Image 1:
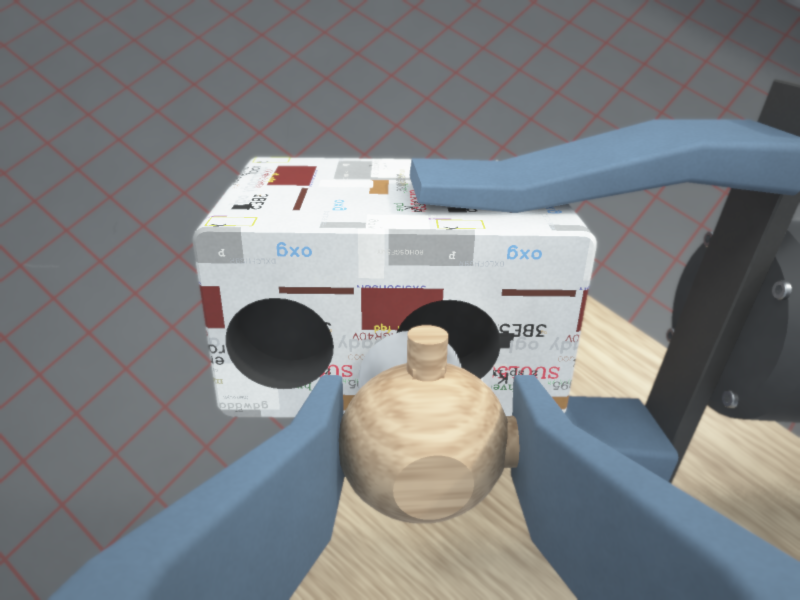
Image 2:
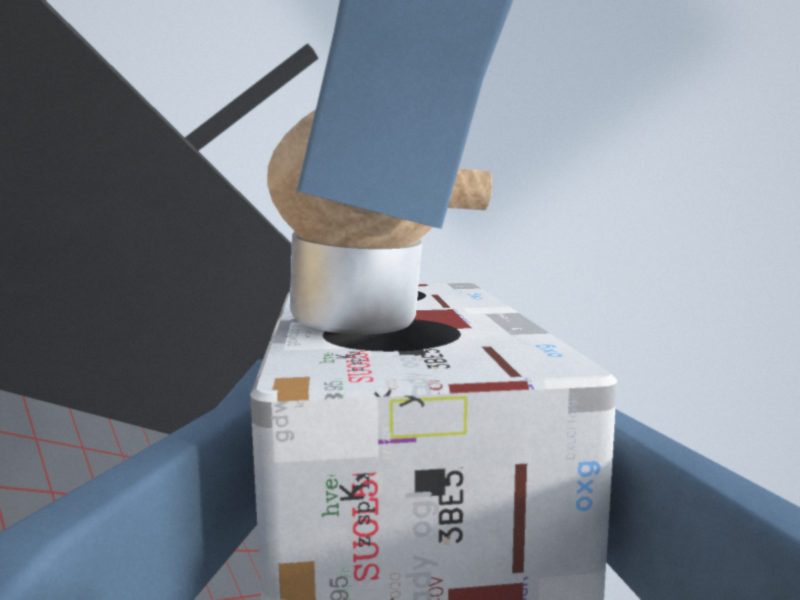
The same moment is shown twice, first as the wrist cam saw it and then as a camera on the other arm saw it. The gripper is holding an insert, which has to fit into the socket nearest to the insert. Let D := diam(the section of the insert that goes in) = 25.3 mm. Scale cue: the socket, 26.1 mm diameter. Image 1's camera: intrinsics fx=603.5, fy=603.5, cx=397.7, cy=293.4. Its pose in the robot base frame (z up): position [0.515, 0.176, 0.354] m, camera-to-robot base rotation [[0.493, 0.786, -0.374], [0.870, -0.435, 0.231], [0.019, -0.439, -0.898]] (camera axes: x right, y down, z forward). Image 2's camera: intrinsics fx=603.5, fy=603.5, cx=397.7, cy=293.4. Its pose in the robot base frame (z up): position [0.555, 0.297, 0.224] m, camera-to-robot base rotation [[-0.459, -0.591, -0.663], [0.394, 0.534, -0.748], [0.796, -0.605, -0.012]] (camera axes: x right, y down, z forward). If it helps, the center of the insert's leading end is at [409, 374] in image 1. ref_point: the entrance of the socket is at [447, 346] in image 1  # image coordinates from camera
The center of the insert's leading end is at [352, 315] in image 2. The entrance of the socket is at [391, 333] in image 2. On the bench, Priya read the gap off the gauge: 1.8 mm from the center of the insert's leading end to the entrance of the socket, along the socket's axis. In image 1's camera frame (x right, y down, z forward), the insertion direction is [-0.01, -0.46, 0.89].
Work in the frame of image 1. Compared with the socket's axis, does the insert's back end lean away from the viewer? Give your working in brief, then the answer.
Tip at [409, 374]
30 mm back along its center line: [426, 452]
If it were straight, that would be at [413, 461]
The difference has a component of 7.1 px toward the viewer
At about 3.78 px/mm, that's 7.1 / 3.78 = 1.9 mm
Its back end leans asin(1.9 / 30) = 4° that way, so its tip points away from the viewer
=> no
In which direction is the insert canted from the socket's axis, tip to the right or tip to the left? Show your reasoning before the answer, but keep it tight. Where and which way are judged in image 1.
Tip at [409, 374]
30 mm back along its center line: [426, 452]
If it were straight, that would be at [413, 461]
The difference has a component of 13.5 px to the right
At about 4.97 px/mm, that's 13.5 / 4.97 = 2.7 mm
Its back end leans asin(2.7 / 30) = 5° that way, so its tip points to the left
=> left
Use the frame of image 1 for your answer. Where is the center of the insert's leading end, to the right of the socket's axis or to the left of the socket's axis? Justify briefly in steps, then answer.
Tip at [409, 374], socket at [447, 346]
Gap along the axis ≈ 1.8 mm
Pushed straight in, it lands at [409, 370]
Its miss has a component of 39.8 px to the left
Scale that way ≈ 4.07 px/mm
Offset = 39.8 / 4.07 = 9.8 mm
=> left
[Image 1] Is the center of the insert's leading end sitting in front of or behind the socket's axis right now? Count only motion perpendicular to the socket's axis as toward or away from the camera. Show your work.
Image 1: tip at [409, 374], socket at [447, 346]
Image 2: tip at [352, 315], socket at [391, 333]
Let g be the gap along the axis, d the offset away from image 1's camera, and s the offset to the right in image 1
s ≈ -9.8 mm
In image 1 it looks 5.3 mm out along the axis: 0.55 g + 0.84 d + 0.05 s = 5.3
In image 2 it looks 3.7 mm out along the axis: 0.97 g - 0.05 d - 0.23 s = 3.7
Solving: g = 1.8 mm, d = 5.7 mm
=> behind
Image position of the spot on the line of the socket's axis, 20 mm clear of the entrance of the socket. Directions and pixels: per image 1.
[454, 397]
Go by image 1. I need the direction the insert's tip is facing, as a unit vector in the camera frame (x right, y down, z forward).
[-0.09, -0.40, 0.91]
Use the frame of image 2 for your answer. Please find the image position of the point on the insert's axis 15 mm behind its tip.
[357, 242]
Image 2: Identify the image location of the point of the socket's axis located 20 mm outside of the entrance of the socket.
[390, 227]
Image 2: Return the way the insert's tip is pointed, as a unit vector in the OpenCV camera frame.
[-0.07, 0.97, 0.25]
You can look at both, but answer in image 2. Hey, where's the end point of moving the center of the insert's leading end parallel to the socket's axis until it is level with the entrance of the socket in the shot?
[353, 323]
